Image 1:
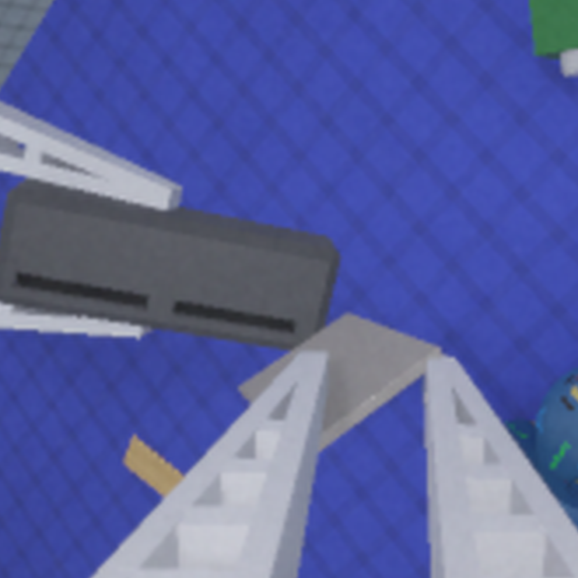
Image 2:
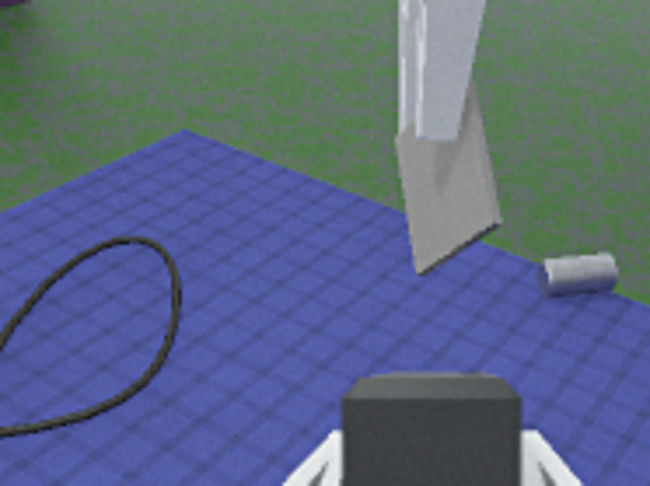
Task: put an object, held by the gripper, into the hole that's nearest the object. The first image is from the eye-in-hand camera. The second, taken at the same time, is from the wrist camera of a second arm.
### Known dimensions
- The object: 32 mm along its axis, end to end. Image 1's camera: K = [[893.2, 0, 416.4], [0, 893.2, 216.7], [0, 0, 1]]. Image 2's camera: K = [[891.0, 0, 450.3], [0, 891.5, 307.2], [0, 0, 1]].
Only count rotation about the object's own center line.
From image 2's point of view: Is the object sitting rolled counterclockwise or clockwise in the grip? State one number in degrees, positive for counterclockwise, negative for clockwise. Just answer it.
-29.4

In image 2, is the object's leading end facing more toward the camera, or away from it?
toward
